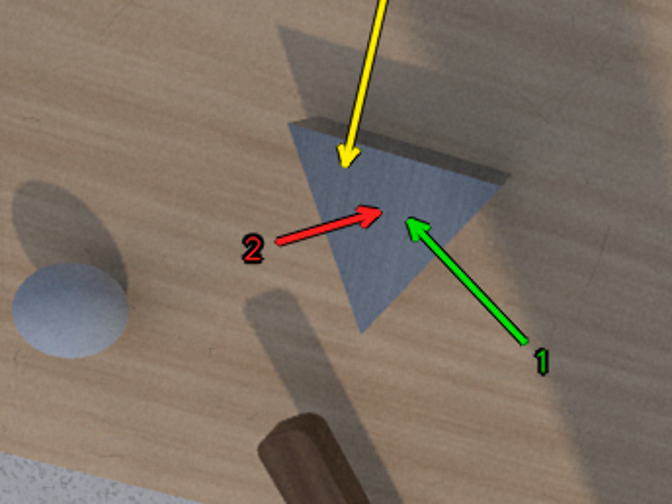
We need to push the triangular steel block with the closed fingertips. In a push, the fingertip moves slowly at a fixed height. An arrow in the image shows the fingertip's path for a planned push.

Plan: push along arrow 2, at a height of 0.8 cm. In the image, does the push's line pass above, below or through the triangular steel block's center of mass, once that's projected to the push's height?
Through it

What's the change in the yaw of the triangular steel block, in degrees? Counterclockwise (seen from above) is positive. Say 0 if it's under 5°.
0
